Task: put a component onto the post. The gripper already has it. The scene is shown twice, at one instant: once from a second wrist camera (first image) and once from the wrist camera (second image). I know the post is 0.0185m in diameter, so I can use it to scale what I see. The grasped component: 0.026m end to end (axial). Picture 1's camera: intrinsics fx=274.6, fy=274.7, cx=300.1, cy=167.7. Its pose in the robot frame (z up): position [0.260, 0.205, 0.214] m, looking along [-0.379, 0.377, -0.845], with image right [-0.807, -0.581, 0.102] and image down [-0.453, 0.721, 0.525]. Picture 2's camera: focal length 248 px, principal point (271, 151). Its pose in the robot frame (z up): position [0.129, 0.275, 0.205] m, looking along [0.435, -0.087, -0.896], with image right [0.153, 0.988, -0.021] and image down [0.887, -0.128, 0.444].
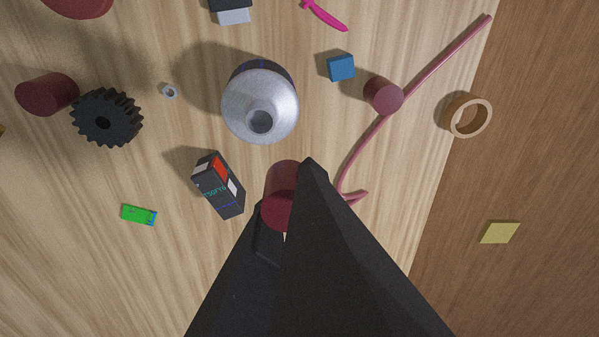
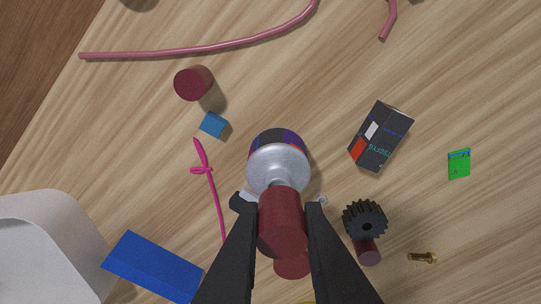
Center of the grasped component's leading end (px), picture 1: (288, 179)
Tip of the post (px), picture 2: (278, 189)
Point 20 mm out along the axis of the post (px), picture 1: (259, 136)
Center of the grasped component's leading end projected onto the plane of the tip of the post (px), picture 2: (279, 164)
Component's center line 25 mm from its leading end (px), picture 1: (287, 210)
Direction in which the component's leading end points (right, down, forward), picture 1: [-0.03, -0.49, 0.87]
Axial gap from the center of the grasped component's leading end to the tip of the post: 40.2 mm
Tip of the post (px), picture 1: (260, 122)
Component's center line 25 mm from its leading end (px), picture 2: (282, 241)

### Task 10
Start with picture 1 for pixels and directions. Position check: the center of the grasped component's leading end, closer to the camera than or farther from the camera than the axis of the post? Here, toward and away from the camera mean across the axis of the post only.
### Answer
Farther

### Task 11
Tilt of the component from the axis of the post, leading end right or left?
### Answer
Right

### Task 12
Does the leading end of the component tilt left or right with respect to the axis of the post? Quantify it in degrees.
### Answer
Right, 4°

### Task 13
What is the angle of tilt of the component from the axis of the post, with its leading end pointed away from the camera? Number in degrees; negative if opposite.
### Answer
3

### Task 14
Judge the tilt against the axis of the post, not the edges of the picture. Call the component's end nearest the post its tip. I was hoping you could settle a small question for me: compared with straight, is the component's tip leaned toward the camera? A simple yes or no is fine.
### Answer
No
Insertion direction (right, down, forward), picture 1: [-0.10, -0.52, 0.85]
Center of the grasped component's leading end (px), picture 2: (280, 201)

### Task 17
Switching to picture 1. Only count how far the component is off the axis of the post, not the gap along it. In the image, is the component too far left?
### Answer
No

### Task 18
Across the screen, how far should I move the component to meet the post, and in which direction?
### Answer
14.2 mm to the left
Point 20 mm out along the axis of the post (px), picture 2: (278, 207)
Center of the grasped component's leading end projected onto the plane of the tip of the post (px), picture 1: (284, 143)
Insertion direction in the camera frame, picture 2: [0.02, -0.44, 0.90]
